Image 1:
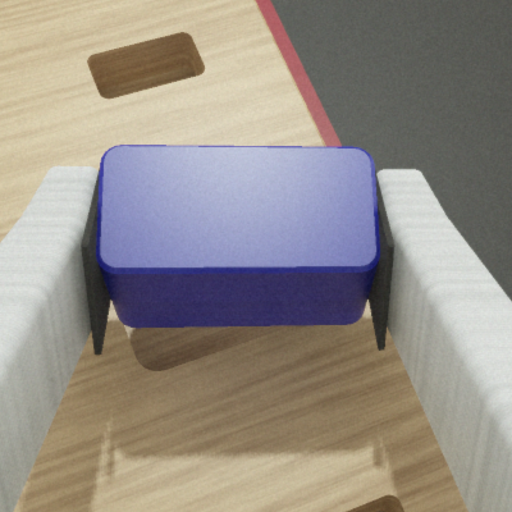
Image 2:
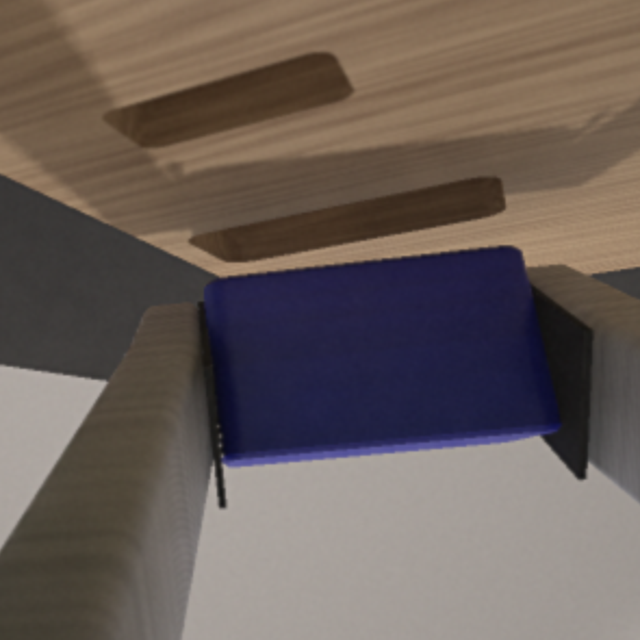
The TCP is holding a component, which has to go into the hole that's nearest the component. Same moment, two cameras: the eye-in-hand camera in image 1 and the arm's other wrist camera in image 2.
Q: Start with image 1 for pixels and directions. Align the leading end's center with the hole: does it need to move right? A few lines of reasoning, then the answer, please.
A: Leading end at x=242, y=269, hole at x=238, y=282
Gap along the axis ≈ 9.4 mm
Pushed straight in, it lands at x=242, y=291
Its miss has a component of 3.5 px right
Scale that way ≈ 5.12 px/mm
Offset = 3.5 / 5.12 = 0.7 mm
Answer: No

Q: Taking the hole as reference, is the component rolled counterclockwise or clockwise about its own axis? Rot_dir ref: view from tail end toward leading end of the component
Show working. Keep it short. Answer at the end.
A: Across its leading end, its midline runs from x=122, y=270 to x=357, y=268
Matched to the hole, that would run from x=128, y=308 to x=349, y=233
So it's rolled about 20° clockwise
Answer: Clockwise

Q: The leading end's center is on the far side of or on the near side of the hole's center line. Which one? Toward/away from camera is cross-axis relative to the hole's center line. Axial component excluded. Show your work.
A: Image 1: leading end at x=242, y=269, hole at x=238, y=282
Image 2: leading end at x=350, y=281, hole at x=344, y=226
Let g be the gap along the axis, d the offset away from image 1's camera, and s the offset to the right in image 1
s ≈ 0.7 mm
In image 1 it looks 2.4 mm out along the axis: 0.45 g + 0.89 d = 2.4
In image 2 it looks 8.6 mm out along the axis: 0.97 g + 0.24 d - 0.04 s = 8.6
Solving: g = 9.4 mm, d = -2.1 mm
Answer: Near side

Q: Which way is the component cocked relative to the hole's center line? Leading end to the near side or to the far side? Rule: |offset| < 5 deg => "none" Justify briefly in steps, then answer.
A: Leading end at x=242, y=269
20 mm back along its center line: x=240, y=221
If it were straight, that would be at x=241, y=215
The difference has a component of 6.4 px to the near side
At about 5.13 px/mm, that's 6.4 / 5.13 = 1.2 mm
Its tail end leans asin(1.2 / 20) = 3° that way, so its leading end points to the far side
Answer: none
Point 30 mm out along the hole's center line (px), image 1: x=237, y=203
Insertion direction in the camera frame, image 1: [-0.12, 0.41, 0.90]
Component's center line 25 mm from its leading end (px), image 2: x=377, y=444
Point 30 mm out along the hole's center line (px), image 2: x=372, y=415
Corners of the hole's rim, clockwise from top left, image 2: x=179, y=238, x=500, y=171, x=507, y=213, x=231, y=265
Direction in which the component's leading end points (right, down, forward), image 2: [-0.08, -0.96, 0.27]
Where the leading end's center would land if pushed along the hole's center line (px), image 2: x=342, y=223
